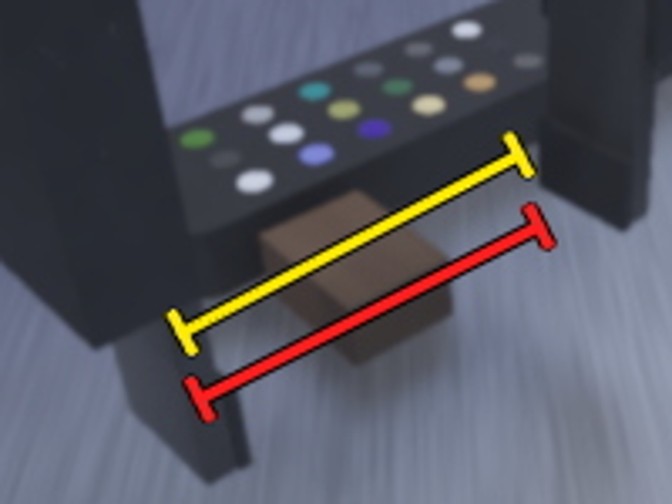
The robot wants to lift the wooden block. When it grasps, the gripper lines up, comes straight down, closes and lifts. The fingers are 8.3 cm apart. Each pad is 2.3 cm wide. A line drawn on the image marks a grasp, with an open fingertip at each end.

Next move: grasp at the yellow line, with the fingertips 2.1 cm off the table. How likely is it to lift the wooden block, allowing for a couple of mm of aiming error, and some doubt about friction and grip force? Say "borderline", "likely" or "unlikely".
unlikely
